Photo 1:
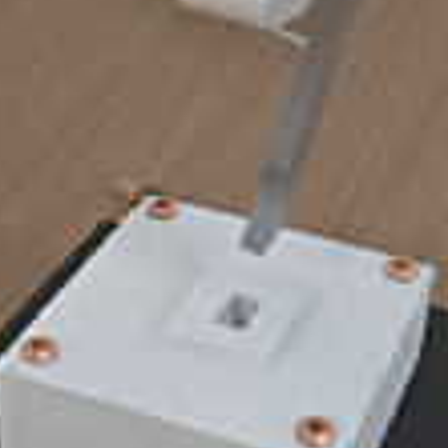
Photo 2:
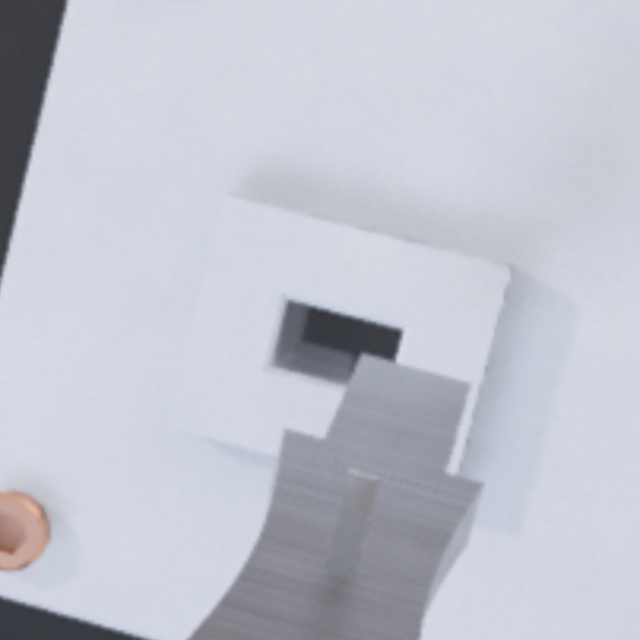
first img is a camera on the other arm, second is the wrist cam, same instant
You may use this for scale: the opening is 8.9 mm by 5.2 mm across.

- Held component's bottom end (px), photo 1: (258, 242)
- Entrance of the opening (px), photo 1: (238, 309)
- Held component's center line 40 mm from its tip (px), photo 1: (329, 32)
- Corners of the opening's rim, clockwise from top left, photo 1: (233, 292), (262, 299), (243, 328), (213, 320)
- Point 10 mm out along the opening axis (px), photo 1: (242, 259)
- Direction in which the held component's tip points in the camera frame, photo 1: [-0.26, 0.71, 0.66]
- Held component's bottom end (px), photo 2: (410, 393)
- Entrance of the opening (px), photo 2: (336, 348)
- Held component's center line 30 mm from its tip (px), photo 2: (350, 554)
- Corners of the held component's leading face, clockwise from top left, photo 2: (362, 352), (472, 381), (457, 435), (349, 405)
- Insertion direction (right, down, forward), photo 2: [0.20, -0.07, 0.98]
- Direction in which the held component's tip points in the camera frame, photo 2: [0.23, -0.26, 0.94]
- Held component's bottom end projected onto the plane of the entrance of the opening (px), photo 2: (421, 377)
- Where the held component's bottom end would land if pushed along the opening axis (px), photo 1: (254, 290)
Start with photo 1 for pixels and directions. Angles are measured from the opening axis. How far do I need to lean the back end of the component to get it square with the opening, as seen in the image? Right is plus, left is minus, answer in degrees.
-11°
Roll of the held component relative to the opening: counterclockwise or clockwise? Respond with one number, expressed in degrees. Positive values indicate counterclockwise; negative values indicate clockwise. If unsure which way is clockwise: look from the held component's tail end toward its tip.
-1
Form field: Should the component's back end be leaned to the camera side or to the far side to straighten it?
The back end should be leaned 3° to the far side.
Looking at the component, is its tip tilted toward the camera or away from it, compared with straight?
away
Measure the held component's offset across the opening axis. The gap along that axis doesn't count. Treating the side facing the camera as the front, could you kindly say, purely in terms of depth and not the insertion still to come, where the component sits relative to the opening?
Behind it
